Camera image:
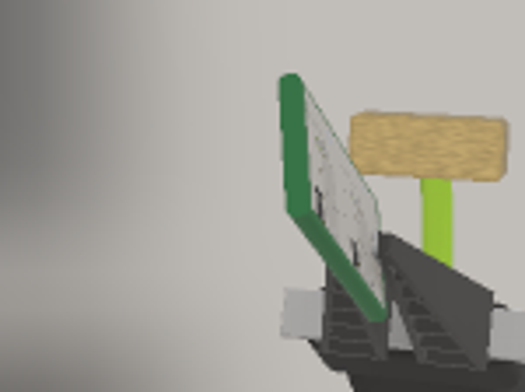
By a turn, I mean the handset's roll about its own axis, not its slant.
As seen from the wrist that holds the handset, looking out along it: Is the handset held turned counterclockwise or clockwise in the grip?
clockwise
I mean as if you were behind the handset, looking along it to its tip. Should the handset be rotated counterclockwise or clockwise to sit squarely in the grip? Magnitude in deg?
11° counterclockwise
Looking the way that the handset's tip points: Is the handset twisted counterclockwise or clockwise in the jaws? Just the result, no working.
clockwise
